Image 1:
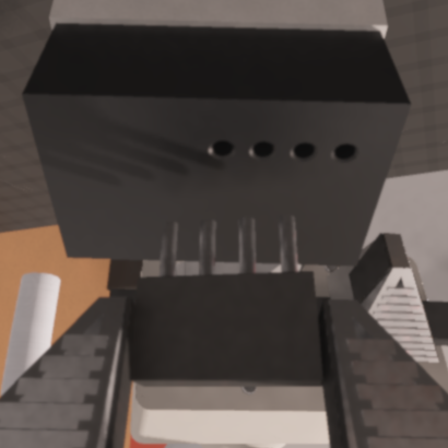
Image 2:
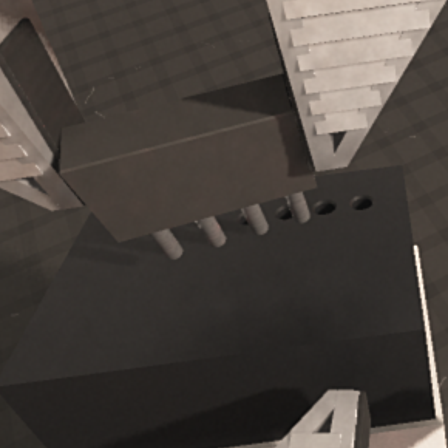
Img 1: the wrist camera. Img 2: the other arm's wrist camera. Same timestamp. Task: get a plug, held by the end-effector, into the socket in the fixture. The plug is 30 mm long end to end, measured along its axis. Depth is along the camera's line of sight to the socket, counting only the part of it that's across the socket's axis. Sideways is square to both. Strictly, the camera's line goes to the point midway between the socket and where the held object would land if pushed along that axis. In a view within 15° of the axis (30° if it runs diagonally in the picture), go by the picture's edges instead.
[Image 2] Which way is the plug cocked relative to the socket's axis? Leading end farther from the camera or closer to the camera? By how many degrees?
16.6° farther
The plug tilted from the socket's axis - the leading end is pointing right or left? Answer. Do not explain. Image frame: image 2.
right
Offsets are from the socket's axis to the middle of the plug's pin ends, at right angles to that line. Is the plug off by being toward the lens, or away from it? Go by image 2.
Toward the lens, 10.6 mm.
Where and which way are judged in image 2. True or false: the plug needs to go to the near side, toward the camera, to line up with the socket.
False
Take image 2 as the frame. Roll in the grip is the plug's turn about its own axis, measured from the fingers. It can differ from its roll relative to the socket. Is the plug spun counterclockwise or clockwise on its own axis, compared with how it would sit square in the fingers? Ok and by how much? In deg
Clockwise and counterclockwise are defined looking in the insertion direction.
9.0° counterclockwise
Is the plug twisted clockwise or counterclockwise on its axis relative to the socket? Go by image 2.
counterclockwise
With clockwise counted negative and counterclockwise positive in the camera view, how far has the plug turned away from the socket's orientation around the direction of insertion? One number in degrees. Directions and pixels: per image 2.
+11.0°
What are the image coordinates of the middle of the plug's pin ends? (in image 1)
[227, 221]
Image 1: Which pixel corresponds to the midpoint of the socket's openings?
[283, 151]
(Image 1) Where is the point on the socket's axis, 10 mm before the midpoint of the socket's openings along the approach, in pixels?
[287, 189]
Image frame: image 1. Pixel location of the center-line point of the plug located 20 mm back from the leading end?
[226, 322]
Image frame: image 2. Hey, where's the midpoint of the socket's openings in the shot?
[305, 209]
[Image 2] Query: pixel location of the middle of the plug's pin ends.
[238, 234]
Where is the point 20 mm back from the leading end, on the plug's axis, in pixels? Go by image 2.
[201, 165]
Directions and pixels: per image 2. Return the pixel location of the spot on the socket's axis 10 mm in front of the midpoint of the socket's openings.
[295, 170]
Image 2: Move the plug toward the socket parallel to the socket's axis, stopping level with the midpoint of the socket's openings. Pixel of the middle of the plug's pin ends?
[247, 259]
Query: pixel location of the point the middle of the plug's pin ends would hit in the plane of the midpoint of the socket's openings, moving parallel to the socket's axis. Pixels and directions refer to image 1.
[227, 197]
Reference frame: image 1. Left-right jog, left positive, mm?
-12.0 mm
